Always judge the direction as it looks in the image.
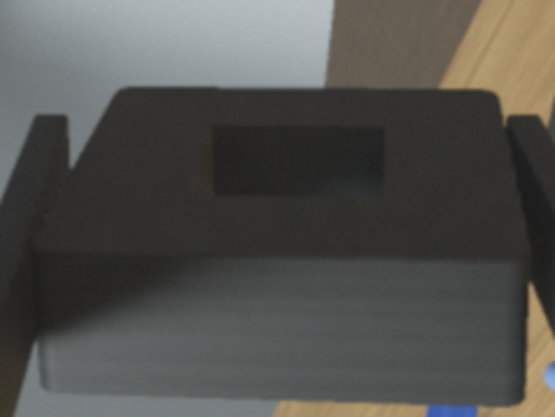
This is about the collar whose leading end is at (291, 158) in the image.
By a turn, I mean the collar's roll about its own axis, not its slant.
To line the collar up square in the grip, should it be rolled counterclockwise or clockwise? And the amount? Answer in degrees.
Counterclockwise, 6°
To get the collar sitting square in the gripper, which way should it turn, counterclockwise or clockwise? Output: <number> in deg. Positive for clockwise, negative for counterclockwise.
-6
